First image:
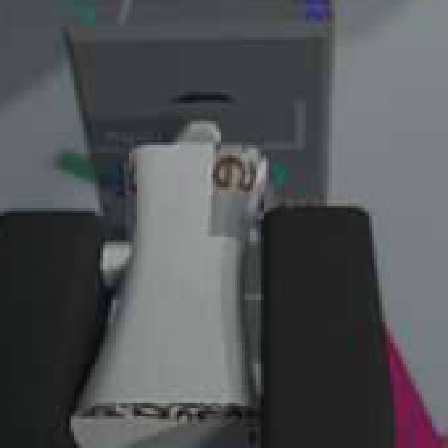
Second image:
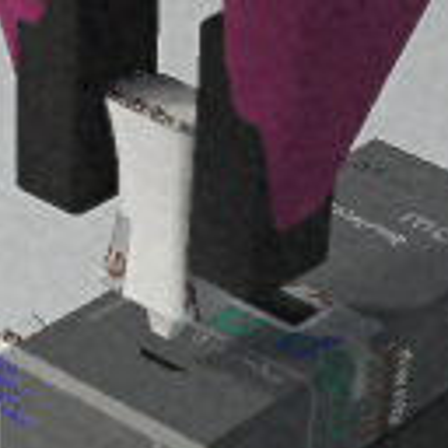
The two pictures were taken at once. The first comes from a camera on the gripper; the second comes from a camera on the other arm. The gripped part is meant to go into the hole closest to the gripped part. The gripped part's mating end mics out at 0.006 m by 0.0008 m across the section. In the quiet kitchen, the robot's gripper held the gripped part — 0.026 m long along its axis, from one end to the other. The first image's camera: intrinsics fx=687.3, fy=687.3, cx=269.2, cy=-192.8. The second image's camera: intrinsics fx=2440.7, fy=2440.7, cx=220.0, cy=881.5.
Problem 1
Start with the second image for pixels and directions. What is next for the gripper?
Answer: It's lined up and straight, so guide it straight in.

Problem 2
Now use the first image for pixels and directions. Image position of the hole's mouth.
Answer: (203, 97)

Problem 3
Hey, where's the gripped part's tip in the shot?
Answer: (201, 123)

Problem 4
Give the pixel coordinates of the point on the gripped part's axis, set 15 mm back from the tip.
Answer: (185, 271)

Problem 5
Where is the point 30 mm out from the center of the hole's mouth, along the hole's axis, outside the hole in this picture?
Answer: (167, 443)

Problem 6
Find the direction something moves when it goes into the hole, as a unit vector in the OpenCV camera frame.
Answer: [0.00, -0.45, 0.89]

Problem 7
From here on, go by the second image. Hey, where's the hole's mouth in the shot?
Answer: (160, 361)

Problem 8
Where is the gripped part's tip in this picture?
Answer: (161, 334)

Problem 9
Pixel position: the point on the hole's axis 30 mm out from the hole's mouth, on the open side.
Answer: (173, 96)

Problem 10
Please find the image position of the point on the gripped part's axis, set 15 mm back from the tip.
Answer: (167, 205)

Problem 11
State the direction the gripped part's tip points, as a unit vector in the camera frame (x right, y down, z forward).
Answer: [-0.06, 0.71, 0.71]

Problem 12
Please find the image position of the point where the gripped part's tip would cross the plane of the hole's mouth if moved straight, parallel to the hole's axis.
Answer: (160, 361)

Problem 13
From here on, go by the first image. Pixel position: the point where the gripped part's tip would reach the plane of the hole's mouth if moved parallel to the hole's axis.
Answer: (203, 97)
